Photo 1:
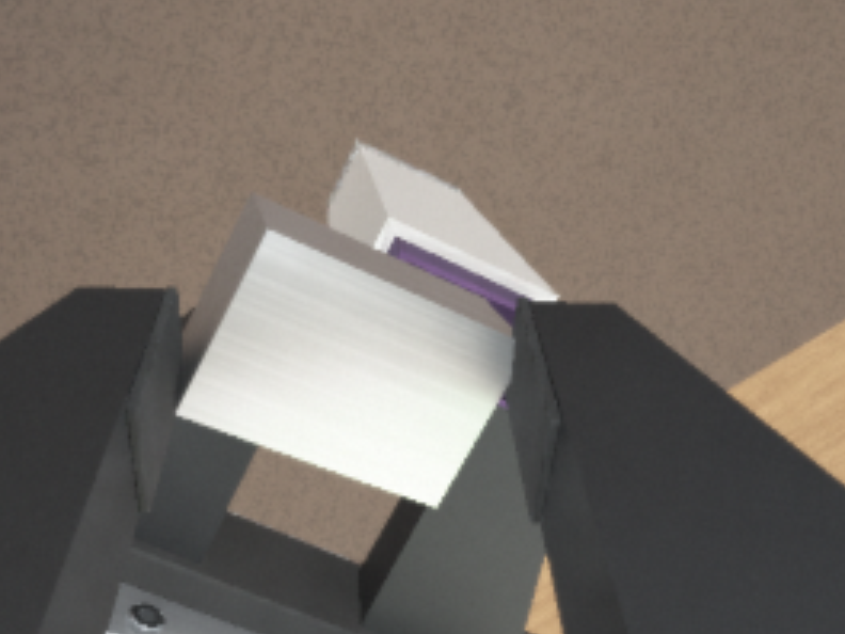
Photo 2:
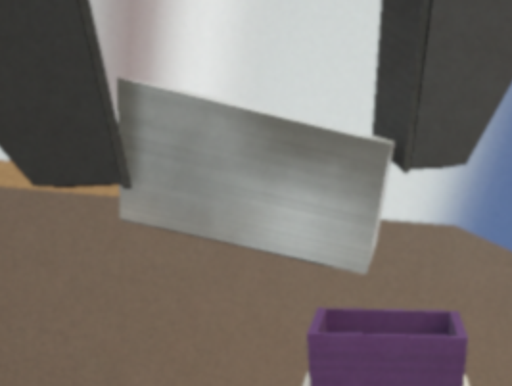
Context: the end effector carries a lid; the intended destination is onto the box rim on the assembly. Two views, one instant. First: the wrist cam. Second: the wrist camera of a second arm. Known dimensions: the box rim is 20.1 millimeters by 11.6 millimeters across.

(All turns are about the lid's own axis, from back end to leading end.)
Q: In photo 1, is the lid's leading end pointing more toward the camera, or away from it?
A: Away
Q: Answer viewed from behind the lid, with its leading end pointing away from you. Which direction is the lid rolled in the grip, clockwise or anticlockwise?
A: Clockwise
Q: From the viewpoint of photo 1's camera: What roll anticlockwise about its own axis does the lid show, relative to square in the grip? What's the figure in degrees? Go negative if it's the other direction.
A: -26
